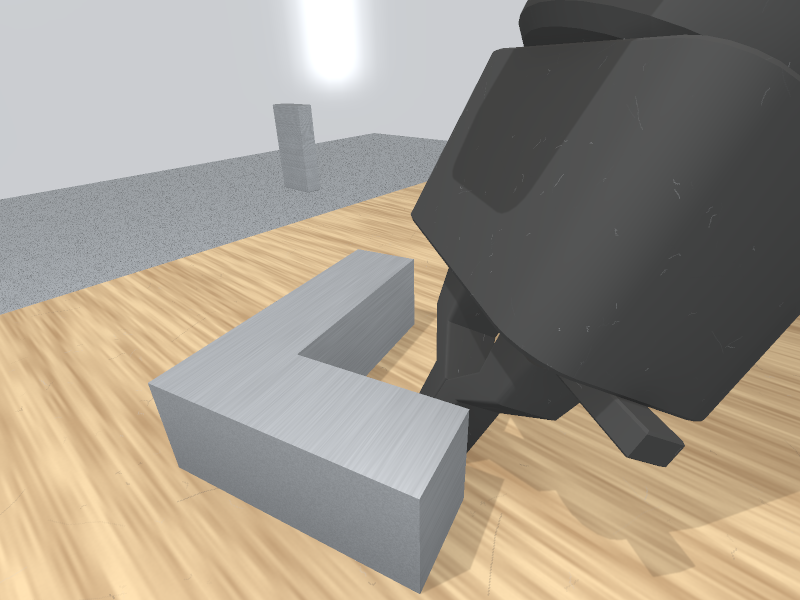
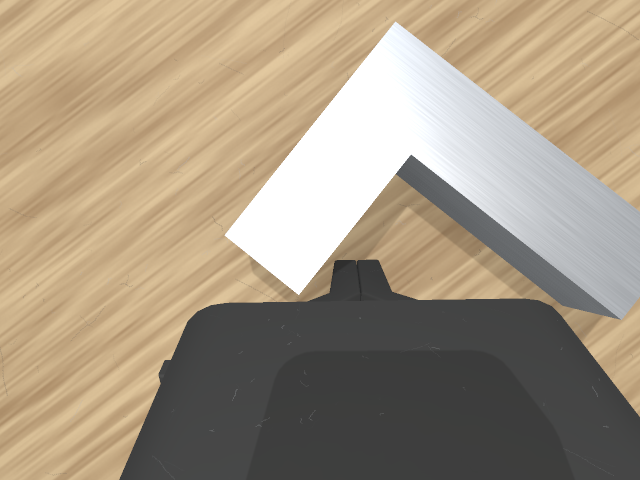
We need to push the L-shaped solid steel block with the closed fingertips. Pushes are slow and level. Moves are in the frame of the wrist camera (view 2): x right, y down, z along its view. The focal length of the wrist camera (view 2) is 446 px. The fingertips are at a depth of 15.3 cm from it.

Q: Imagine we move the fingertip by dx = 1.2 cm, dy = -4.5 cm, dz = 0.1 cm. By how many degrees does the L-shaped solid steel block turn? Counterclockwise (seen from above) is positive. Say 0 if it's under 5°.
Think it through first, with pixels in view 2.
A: The push goes from (356, 279) to (389, 148).
In view 2, it goes mostly up.
The center of mass is at (430, 185). Projected to the push's height, it's at (424, 189).
The push's line passes left of the center of mass.
Pushing up, left of the center of mass, turns it clockwise.
Answer: -20

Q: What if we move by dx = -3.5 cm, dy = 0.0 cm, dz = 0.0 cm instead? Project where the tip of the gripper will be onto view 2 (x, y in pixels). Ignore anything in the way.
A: (253, 279)

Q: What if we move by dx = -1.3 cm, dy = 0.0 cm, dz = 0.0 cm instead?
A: (318, 278)
